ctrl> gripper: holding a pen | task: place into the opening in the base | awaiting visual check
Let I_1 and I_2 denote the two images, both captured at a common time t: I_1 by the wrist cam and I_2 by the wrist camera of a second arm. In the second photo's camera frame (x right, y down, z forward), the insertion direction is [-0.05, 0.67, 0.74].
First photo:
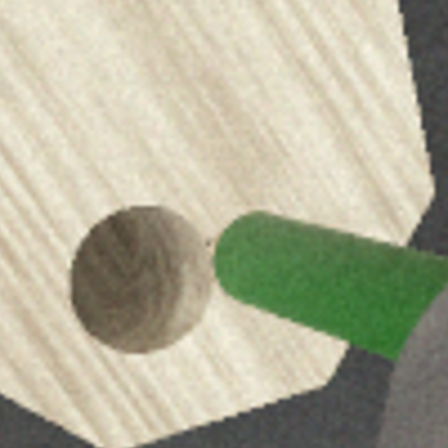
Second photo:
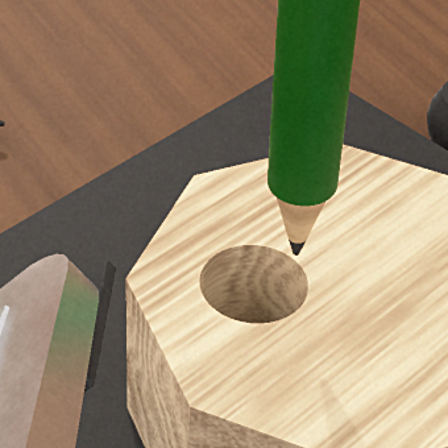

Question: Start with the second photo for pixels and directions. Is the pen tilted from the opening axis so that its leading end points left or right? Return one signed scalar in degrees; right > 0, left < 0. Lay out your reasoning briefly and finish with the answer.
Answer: Leading end at [296, 253]
30 mm back along its center line: [309, 101]
If it were straight, that would be at [317, 99]
The difference has a component of 7.1 px left
At about 7.15 px/mm, that's 7.1 / 7.15 = 1.0 mm
Its back end leans asin(1.0 / 30) = 2° that way, so its leading end points right
Answer: 2
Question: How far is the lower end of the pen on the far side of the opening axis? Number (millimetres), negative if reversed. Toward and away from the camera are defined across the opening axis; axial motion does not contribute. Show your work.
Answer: The second photo: leading end at [296, 253], opening at [254, 283]
The first photo: leading end at [210, 243], opening at [143, 279]
Let g be the gap along the axis, d the offset away from the second photo's camera, and s the offset to the right in the second photo
s ≈ 6.2 mm
In the second photo it looks 5.4 mm out along the axis: 0.7 g + 0.71 d - 0.02 s = 5.4
In the first photo it looks 6.2 mm out along the axis: 0.33 g - 0.95 d - 0.03 s = 6.2
Solving: g = 10.9 mm, d = -2.9 mm
Answer: -2.9
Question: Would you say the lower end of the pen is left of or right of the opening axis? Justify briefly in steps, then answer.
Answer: Leading end at [296, 253], opening at [254, 283]
Gap along the axis ≈ 10.9 mm
Pushed straight in, it lands at [289, 300]
Its miss has a component of 37.4 px right
Scale that way ≈ 6.01 px/mm
Offset = 37.4 / 6.01 = 6.2 mm
Answer: Right
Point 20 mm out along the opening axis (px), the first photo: [199, 295]
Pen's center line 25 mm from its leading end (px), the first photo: [292, 269]
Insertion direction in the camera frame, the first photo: [-0.52, 0.00, 0.85]
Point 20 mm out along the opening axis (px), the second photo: [263, 193]
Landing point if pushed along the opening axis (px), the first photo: [179, 236]
